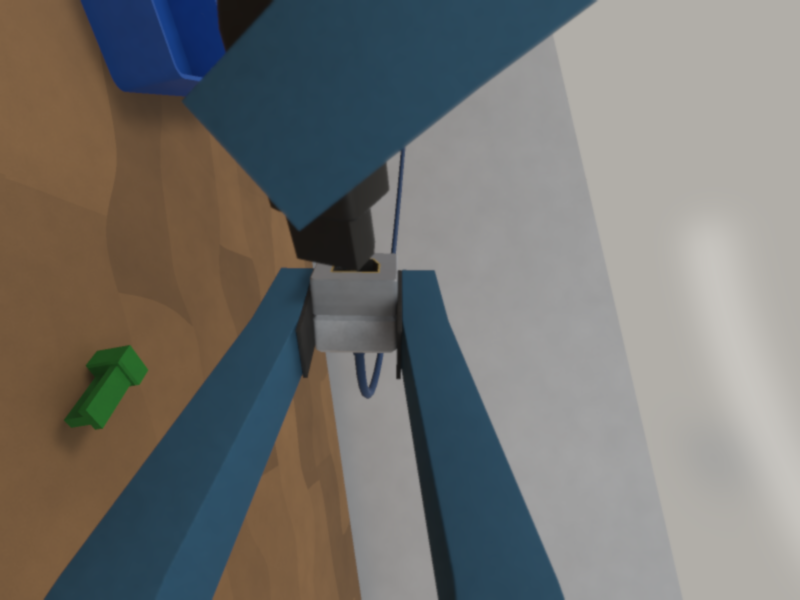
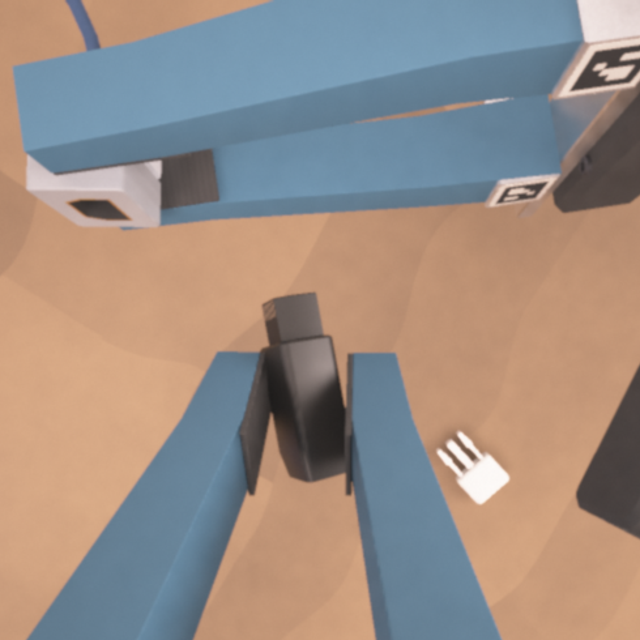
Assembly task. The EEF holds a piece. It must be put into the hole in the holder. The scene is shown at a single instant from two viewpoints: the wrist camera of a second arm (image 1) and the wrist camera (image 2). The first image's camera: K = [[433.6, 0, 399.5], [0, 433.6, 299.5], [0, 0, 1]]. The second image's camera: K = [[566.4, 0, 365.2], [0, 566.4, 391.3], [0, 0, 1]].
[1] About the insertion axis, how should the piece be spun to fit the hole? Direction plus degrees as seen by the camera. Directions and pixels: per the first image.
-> CCW 27°
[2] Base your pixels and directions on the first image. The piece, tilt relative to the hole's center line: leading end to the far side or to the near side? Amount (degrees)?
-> far side, 10 degrees
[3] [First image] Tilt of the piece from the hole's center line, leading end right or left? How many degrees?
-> right, 7 degrees
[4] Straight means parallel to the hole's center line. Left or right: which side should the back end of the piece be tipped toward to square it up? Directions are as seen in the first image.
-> Right
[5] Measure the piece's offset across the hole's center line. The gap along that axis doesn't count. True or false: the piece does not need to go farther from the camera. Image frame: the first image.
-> False
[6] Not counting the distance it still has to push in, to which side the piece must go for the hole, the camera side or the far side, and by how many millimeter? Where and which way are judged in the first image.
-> To the far side, 43 mm.
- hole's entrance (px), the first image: x=356, y=265
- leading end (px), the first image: x=341, y=252
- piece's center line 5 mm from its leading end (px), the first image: x=336, y=226
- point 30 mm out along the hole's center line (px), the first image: x=353, y=155
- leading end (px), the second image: x=286, y=298
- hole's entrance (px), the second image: x=98, y=210
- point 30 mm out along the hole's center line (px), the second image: x=95, y=341
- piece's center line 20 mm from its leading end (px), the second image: x=303, y=386
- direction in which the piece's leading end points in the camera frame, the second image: [-0.18, -0.98, -0.07]
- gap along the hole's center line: 20 mm
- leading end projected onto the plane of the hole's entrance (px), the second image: x=287, y=209
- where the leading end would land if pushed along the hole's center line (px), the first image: x=345, y=349
